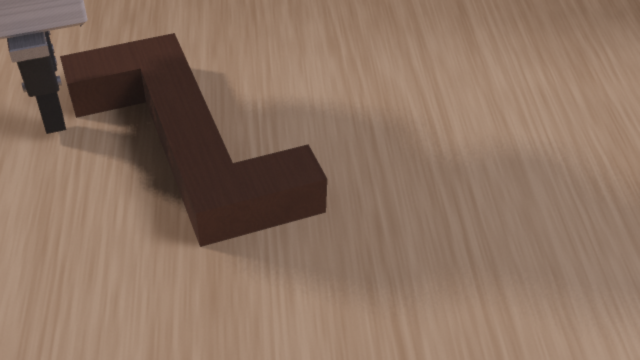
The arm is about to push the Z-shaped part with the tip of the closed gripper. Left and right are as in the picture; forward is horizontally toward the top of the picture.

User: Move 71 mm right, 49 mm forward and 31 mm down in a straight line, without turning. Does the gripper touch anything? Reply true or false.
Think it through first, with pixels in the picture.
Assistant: Path of the gripper's tip: [54, 124] to [209, 109]
Height above the table: 6 mm to -25 mm
After 7 mm, a finger hits the Z-shaped part at [69, 83].
Answer: true
